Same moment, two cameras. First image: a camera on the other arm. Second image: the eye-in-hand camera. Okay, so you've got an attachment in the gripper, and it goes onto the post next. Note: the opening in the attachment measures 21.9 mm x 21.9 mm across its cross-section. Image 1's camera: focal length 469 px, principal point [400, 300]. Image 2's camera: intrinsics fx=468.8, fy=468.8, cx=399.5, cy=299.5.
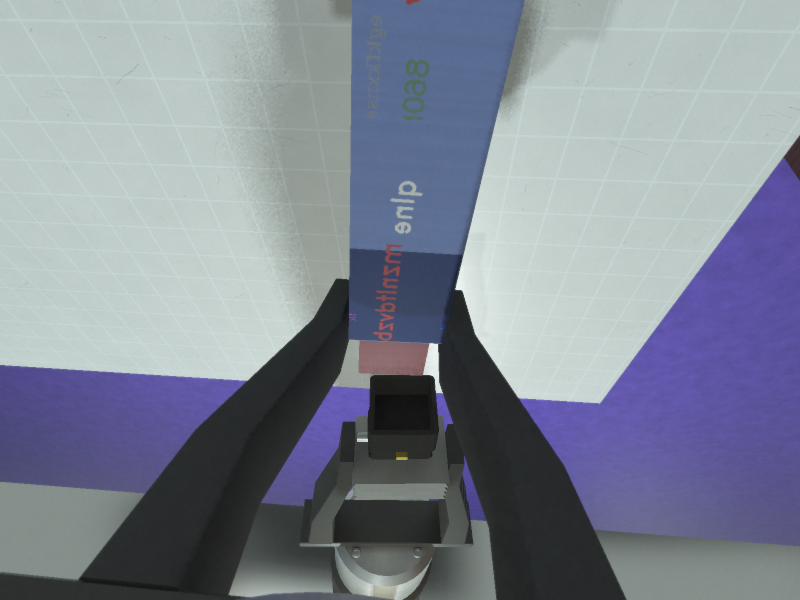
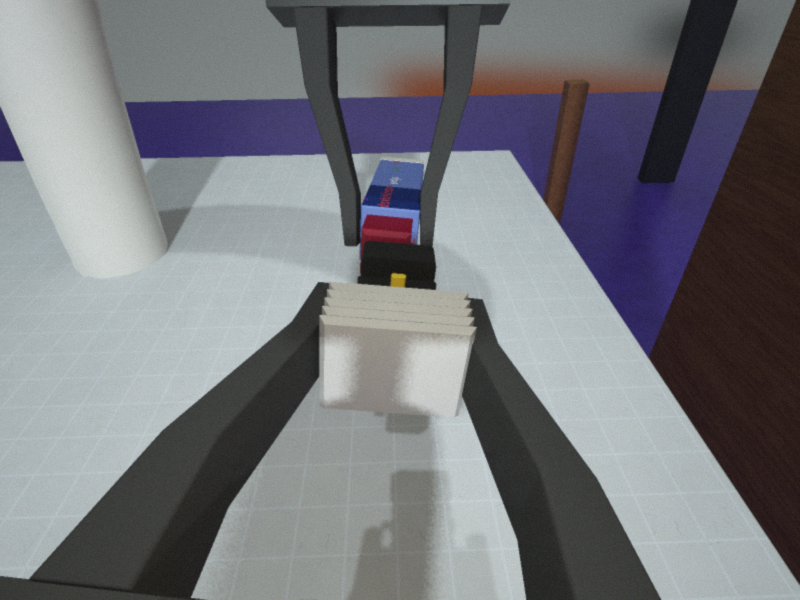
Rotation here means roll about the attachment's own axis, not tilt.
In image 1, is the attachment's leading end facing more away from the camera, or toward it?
toward
